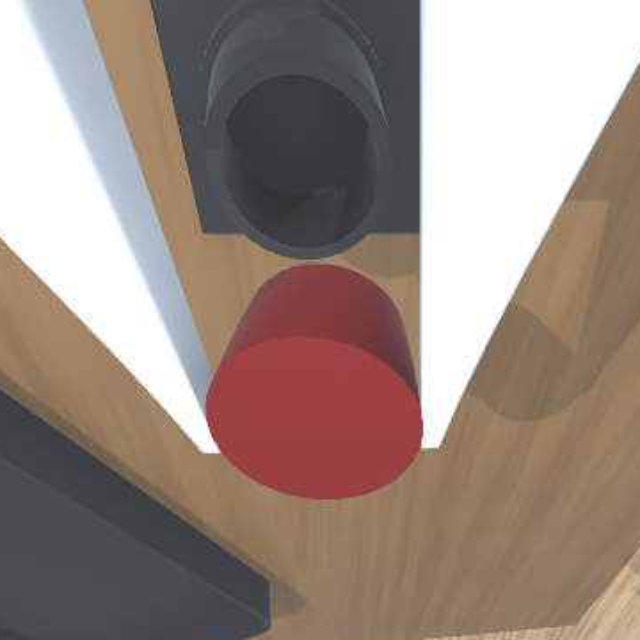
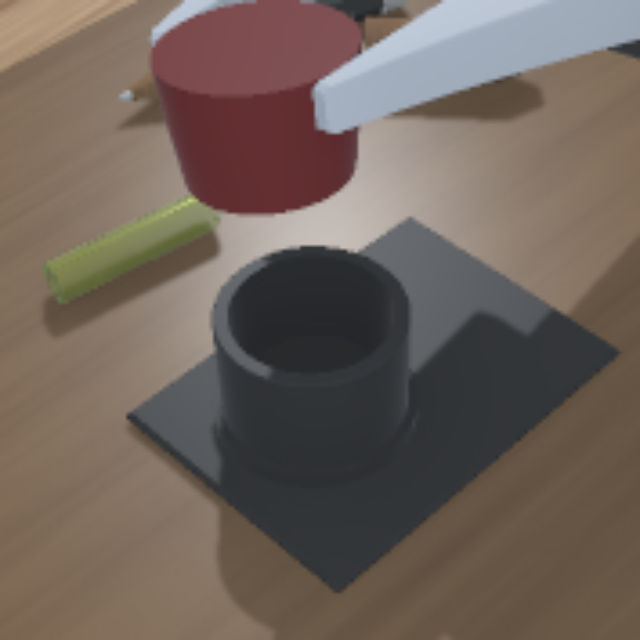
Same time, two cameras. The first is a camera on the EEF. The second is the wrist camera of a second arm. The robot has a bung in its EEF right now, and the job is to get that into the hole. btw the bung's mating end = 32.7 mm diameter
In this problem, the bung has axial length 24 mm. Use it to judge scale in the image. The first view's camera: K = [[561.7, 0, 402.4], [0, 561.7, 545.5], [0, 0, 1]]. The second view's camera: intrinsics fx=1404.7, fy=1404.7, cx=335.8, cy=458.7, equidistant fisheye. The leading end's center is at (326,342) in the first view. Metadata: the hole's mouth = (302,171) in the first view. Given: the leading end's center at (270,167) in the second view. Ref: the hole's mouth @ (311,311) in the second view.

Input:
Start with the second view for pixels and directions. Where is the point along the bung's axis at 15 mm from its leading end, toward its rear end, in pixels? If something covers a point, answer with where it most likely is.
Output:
(260,91)
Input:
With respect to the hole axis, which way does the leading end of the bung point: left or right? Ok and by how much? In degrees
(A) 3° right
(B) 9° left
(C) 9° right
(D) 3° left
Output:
A
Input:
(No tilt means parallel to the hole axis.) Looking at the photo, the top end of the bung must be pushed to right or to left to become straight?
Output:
right
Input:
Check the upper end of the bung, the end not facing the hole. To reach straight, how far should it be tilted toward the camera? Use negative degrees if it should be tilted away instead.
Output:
8°
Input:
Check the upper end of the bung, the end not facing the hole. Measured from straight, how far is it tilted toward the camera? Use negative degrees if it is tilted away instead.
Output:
-8°
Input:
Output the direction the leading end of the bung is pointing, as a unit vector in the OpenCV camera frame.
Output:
[0.08, 0.72, 0.69]
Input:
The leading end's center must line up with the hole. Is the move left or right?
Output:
Right
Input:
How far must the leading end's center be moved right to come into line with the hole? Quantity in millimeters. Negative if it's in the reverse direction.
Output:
+6
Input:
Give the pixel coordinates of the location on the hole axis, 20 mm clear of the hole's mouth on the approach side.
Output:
(307,236)
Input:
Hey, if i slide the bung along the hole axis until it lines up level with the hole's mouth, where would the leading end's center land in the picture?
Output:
(282,342)
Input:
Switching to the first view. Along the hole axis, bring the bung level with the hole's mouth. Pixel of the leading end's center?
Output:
(314,217)
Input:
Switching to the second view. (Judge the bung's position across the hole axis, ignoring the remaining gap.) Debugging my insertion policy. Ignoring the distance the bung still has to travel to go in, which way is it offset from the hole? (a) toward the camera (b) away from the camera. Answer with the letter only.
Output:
a
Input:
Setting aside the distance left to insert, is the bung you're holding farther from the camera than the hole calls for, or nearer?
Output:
Nearer
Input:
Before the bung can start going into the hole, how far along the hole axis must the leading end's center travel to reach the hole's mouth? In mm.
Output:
43 mm
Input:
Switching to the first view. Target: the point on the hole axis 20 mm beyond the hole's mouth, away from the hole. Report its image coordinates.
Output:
(306,222)
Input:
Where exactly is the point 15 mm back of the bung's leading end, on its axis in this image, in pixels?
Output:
(320,395)
